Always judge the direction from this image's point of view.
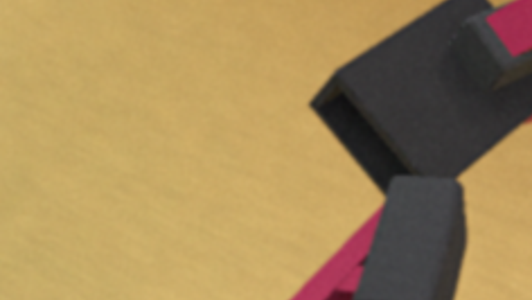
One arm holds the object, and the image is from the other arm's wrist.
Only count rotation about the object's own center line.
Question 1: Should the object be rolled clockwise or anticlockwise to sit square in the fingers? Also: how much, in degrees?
4° anticlockwise
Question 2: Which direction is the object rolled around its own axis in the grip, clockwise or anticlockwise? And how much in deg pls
4° clockwise
